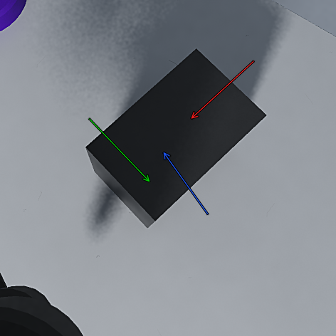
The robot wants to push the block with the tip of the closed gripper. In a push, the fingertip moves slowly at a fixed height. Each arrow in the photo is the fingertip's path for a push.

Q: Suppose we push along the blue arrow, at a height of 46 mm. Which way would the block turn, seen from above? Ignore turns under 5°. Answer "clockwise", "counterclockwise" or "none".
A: clockwise
